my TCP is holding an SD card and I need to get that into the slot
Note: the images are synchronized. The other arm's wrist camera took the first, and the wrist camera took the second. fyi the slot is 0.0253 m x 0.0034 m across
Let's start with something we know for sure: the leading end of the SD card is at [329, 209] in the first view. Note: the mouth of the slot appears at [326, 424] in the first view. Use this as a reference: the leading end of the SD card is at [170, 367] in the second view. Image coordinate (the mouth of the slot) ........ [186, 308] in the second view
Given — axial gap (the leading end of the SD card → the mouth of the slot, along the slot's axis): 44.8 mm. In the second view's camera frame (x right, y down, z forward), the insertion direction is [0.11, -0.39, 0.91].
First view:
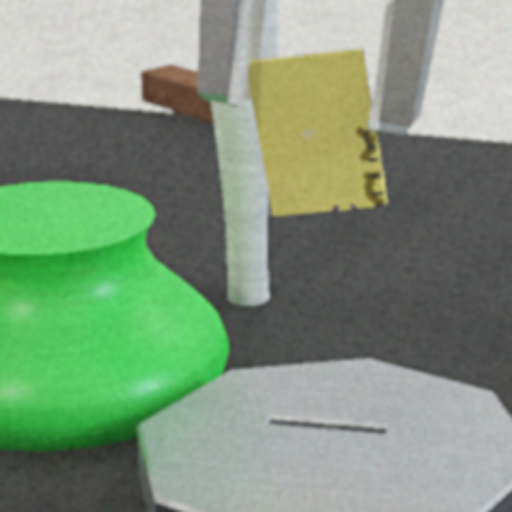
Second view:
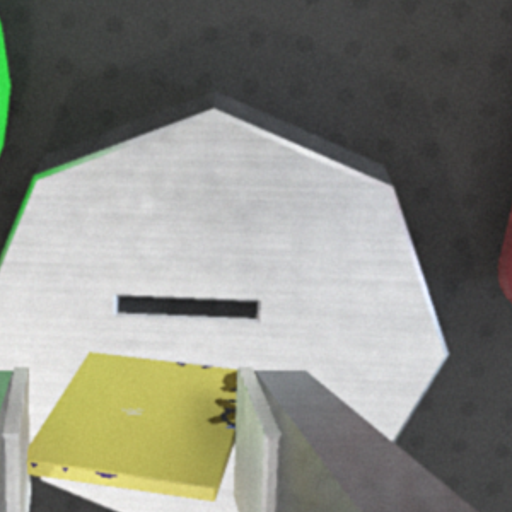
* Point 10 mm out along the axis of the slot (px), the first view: [326, 382]
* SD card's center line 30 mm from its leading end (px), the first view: [305, 64]
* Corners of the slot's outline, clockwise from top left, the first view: [270, 416], [386, 425], [383, 433], [267, 423]
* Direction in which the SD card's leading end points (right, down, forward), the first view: [0.14, 0.87, 0.46]
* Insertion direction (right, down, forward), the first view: [-0.03, 0.87, 0.49]
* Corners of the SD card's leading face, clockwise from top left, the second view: [89, 351], [255, 370], [254, 384], [89, 364]
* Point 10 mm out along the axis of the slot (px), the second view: [184, 331]
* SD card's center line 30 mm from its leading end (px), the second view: [119, 472]
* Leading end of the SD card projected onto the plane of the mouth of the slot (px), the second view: [181, 256]
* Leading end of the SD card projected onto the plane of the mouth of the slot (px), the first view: [329, 404]

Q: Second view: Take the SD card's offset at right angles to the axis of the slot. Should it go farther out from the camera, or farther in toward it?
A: Farther out from the camera, 9.8 mm.

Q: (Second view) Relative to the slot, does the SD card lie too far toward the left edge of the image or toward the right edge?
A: It lies too far toward the left edge.

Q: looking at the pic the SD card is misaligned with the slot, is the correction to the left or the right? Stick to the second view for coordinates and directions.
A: to the right

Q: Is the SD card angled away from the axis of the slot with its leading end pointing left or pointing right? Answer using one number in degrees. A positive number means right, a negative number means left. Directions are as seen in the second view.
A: 9

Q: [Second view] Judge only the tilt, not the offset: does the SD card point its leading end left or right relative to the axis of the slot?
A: Right
